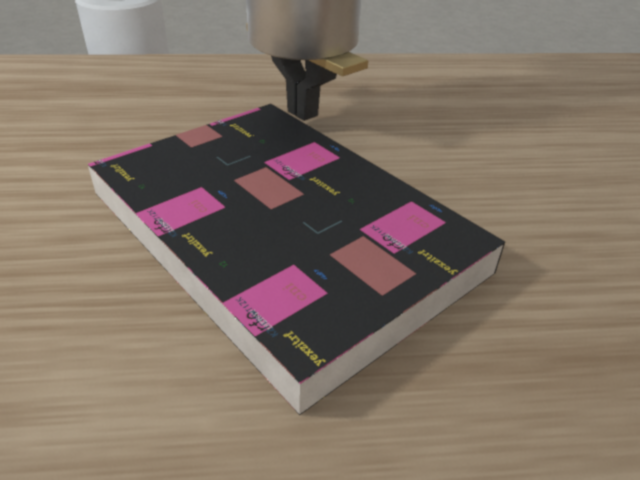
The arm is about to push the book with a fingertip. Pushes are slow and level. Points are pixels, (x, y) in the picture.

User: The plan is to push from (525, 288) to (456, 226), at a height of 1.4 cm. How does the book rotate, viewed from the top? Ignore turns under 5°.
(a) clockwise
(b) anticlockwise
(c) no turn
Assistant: b
